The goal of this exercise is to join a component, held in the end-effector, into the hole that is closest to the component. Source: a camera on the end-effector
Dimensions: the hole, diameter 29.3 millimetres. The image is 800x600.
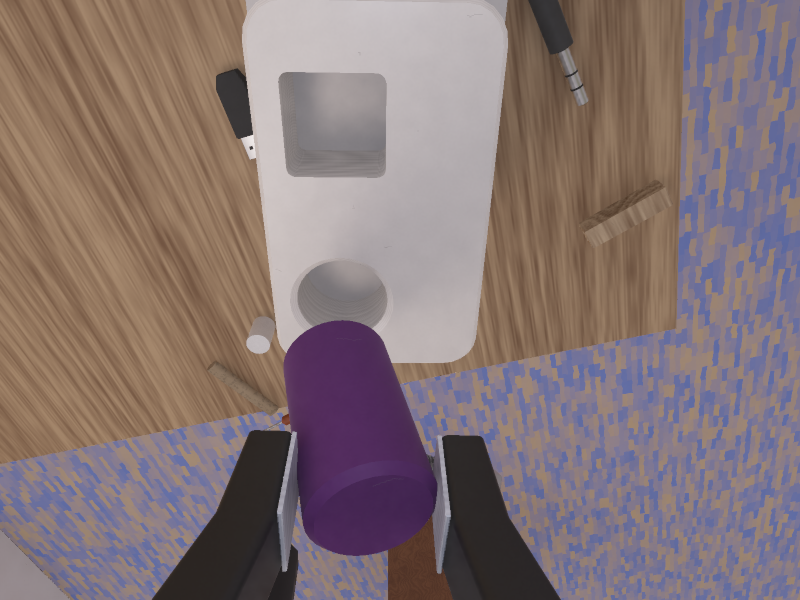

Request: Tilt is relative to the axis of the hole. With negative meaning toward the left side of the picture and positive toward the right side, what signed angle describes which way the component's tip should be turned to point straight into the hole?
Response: +13°
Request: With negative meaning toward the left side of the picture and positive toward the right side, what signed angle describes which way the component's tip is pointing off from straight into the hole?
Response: -13°
